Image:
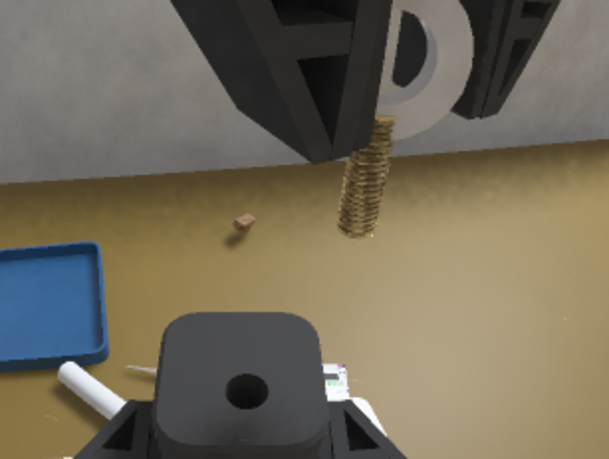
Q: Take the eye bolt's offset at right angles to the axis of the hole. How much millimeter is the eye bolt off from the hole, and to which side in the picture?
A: 11.0 mm to the right
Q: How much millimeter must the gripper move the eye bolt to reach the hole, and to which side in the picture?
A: 11.0 mm to the left
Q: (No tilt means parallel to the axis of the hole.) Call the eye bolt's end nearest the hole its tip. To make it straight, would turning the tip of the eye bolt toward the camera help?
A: No
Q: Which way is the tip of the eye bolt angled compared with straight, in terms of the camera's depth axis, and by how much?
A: Toward the camera, 4°
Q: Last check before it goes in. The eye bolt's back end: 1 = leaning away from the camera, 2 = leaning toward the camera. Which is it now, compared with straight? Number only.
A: 1
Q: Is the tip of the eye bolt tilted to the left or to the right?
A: The tip is tilted to the left.
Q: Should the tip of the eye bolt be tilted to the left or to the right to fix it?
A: The tip should be tilted to the right.
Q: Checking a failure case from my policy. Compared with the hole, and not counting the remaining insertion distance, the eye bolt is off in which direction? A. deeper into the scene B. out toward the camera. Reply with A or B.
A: A
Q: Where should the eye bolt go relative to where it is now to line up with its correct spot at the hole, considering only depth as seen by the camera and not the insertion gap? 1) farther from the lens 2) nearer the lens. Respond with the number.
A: 2
